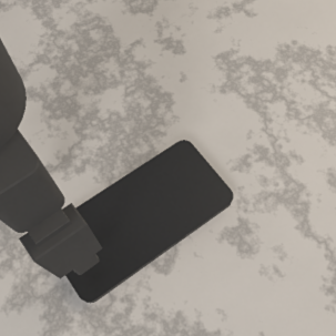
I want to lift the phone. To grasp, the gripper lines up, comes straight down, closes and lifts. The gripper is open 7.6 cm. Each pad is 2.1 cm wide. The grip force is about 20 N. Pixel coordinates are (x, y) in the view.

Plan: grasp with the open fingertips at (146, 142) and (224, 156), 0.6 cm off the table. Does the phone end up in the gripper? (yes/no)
no
